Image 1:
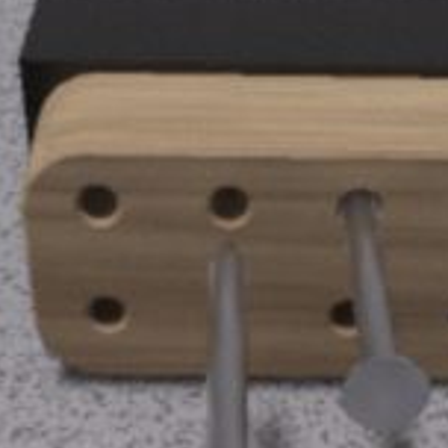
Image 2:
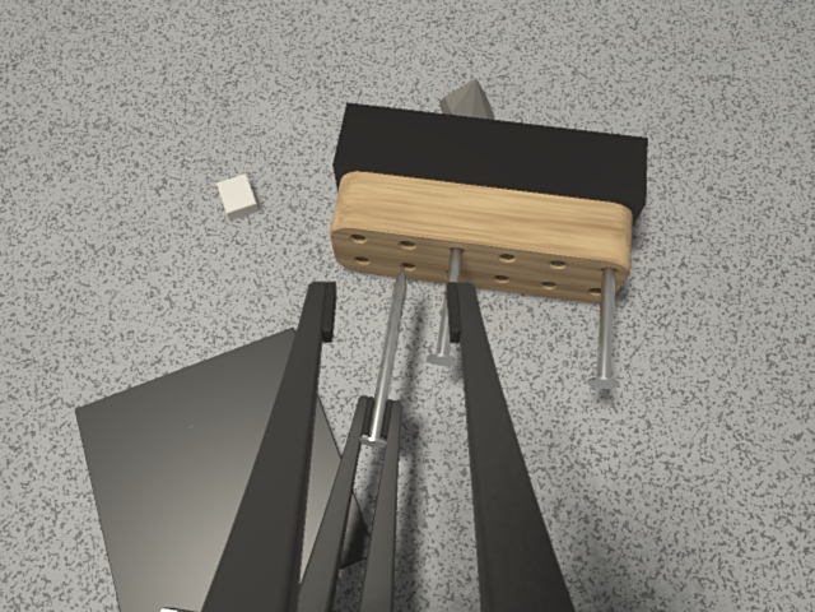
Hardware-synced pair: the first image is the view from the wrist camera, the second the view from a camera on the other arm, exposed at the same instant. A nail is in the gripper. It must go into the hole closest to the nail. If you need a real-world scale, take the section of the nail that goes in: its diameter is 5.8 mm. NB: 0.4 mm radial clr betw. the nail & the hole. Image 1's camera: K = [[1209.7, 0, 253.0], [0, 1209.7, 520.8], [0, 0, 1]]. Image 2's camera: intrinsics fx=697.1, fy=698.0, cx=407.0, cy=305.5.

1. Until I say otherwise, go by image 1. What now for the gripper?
It's lined up and straight, so push it straight in.

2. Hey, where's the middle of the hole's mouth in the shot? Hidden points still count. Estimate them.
(229, 206)

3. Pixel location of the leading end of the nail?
(228, 240)

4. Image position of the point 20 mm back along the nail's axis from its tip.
(227, 310)

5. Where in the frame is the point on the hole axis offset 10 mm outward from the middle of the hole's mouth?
(228, 238)

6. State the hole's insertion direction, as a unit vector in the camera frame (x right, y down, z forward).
[-0.01, -0.70, 0.72]

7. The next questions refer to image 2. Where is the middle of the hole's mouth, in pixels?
(407, 245)

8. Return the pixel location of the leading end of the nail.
(403, 267)

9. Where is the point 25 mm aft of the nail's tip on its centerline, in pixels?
(394, 319)

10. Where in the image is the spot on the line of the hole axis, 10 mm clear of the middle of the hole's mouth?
(403, 265)

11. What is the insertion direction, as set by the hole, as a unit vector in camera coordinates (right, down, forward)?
[0.15, -0.92, 0.37]

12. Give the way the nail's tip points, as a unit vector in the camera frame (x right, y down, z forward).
[0.15, -0.92, 0.37]

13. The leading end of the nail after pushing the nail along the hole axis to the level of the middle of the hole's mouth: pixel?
(407, 245)

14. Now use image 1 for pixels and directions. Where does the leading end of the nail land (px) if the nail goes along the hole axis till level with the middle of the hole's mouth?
(228, 206)
